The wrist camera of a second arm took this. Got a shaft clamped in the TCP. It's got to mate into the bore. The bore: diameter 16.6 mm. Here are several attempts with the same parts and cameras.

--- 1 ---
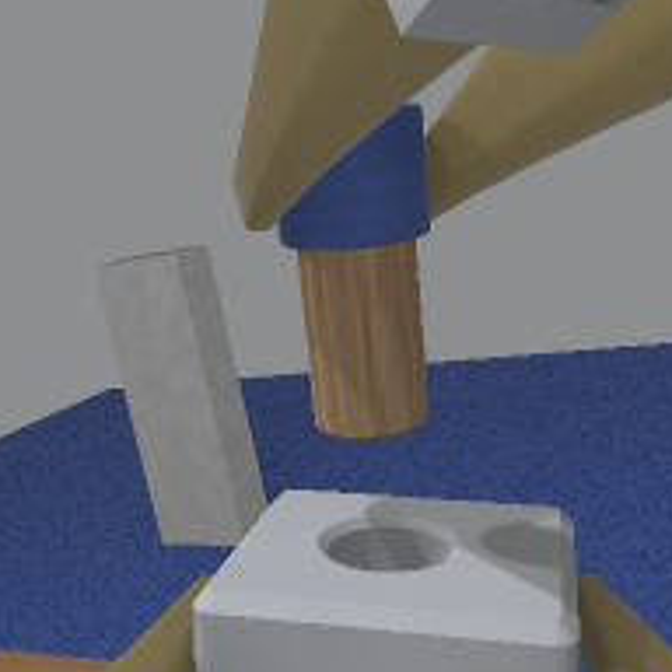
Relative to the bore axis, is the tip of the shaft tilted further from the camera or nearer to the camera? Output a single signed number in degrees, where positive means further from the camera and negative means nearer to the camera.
3.7
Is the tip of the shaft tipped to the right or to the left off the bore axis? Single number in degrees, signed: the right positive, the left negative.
5.0
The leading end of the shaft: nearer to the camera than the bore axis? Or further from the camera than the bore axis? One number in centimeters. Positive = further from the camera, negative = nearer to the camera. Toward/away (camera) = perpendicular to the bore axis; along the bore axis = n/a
0.70
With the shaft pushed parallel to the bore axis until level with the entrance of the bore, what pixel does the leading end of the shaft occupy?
(372, 521)

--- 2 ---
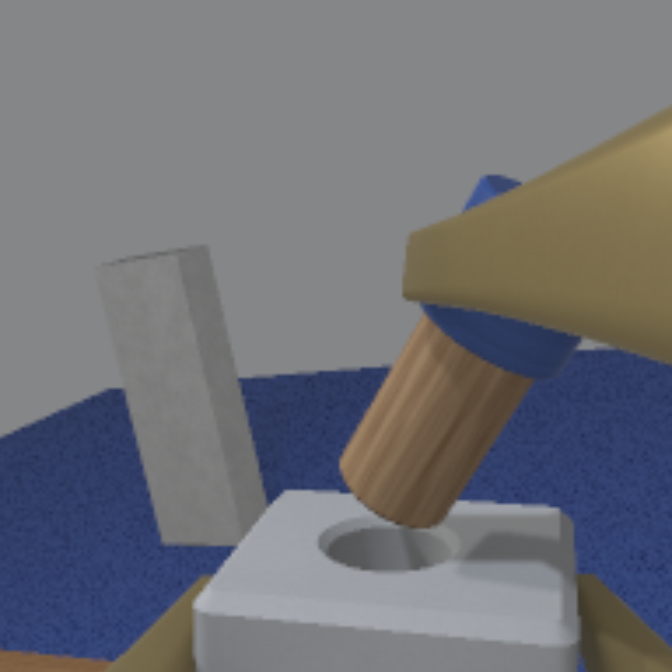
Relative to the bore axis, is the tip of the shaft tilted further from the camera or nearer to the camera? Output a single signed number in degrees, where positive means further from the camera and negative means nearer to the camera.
13.1
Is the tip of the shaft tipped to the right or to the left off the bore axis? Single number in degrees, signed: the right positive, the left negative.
-27.3
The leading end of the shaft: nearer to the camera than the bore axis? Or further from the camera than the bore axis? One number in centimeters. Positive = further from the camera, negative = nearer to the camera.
0.01
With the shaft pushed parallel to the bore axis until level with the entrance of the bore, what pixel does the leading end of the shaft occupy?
(389, 541)

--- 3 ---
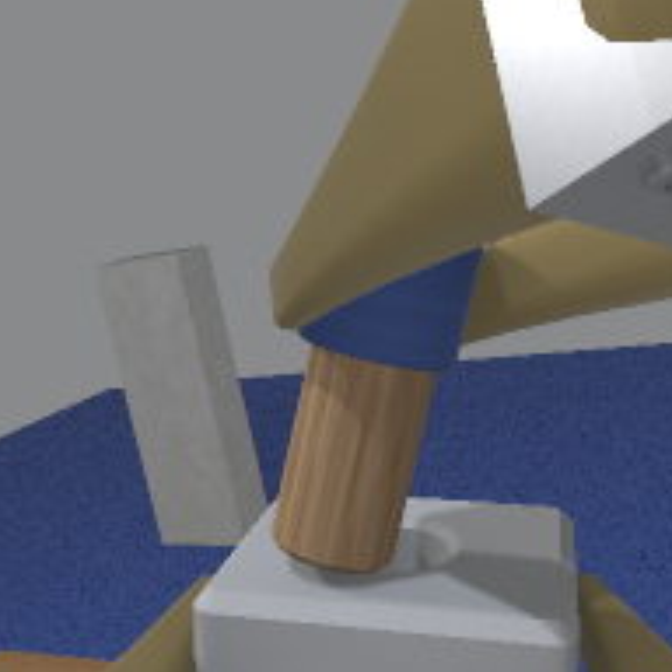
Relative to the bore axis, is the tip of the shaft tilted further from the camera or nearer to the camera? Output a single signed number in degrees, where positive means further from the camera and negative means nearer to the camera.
-3.9
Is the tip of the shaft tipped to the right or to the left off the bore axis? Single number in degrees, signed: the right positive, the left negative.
-12.6
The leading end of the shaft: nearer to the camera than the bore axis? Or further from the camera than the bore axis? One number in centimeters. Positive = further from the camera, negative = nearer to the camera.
-0.70
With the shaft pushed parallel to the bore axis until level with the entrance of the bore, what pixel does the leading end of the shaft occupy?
(330, 563)

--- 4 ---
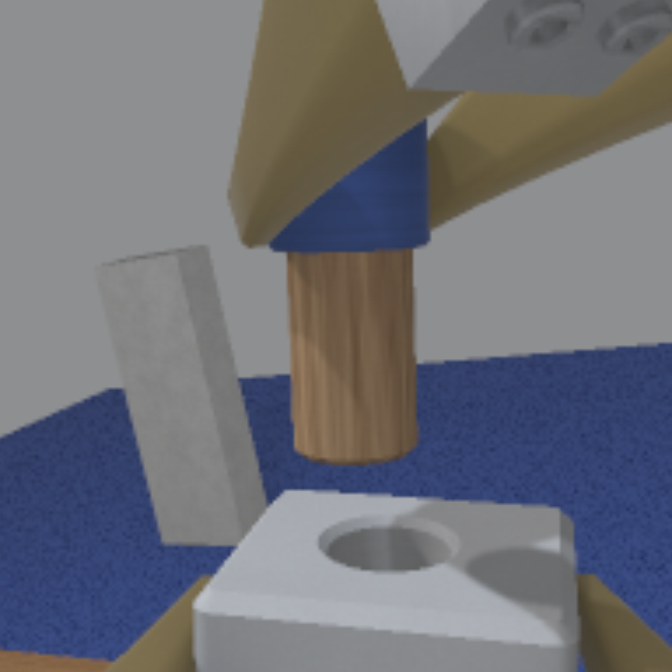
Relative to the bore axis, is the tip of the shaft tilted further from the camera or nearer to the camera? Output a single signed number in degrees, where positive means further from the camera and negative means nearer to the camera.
-2.7
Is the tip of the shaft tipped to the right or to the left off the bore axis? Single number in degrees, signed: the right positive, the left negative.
1.7
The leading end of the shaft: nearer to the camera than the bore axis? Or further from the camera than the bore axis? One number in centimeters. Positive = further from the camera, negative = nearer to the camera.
-0.31
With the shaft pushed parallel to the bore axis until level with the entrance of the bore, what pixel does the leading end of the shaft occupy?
(356, 550)

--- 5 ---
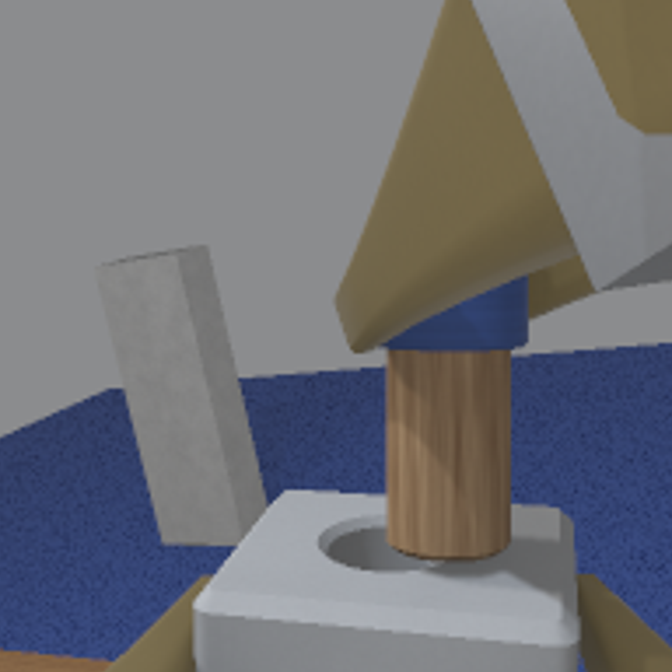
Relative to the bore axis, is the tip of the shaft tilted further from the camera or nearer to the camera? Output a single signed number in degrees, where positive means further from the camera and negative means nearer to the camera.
-7.5
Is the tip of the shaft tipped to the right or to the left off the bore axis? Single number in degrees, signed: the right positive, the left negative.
0.4
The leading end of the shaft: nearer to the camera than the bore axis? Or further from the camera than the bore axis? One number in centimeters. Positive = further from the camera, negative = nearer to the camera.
-0.37
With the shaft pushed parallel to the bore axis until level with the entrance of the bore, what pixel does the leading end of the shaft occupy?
(447, 554)

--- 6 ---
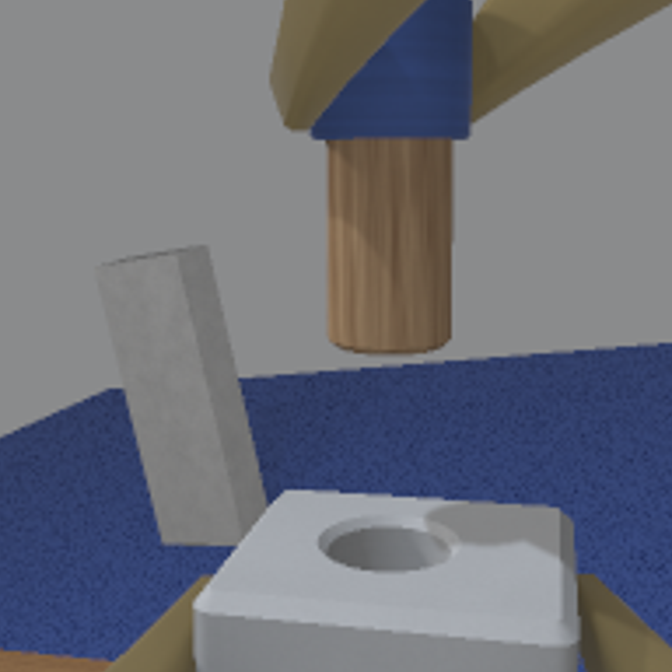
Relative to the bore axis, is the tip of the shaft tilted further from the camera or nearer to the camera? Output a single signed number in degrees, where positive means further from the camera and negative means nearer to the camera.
0.0
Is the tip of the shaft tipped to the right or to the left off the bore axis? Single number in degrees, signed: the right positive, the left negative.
0.0
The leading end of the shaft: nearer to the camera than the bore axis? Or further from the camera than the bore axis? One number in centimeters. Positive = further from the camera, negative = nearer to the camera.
0.00
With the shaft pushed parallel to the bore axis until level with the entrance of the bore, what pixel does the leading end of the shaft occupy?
(388, 541)

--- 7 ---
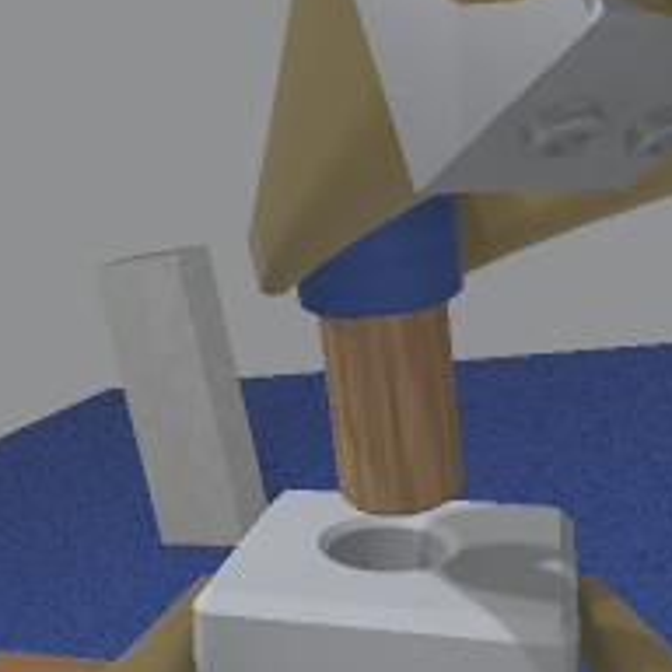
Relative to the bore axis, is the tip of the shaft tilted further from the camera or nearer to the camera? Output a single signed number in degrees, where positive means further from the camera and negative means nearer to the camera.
5.3
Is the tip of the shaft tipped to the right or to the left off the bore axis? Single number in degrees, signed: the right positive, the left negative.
6.0
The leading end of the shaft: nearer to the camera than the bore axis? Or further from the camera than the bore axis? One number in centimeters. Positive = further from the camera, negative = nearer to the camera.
-0.34
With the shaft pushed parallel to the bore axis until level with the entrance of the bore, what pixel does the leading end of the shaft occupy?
(402, 552)

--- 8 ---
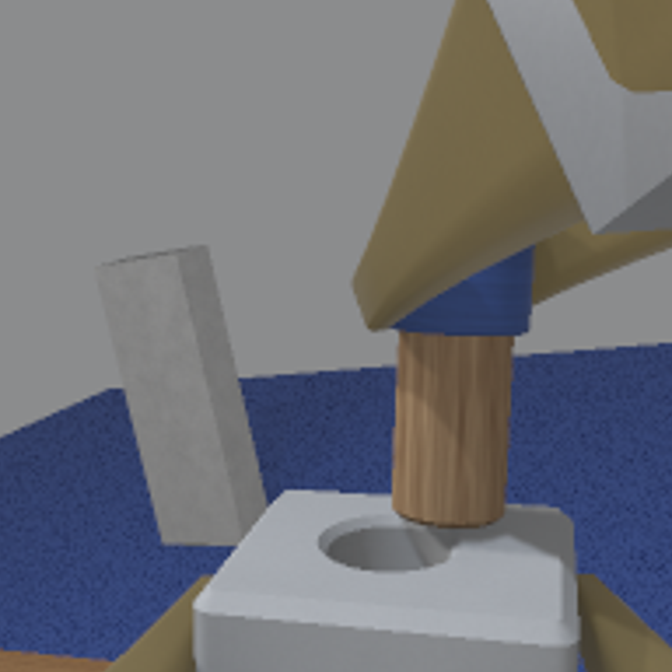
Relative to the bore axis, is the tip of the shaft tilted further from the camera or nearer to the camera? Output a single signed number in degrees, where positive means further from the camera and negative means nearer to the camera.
-5.7
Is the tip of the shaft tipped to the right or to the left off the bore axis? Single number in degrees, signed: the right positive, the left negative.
-2.0
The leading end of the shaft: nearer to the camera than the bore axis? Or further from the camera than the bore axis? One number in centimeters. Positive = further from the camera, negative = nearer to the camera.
0.70
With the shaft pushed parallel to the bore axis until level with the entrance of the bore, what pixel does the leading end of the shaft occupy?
(447, 523)
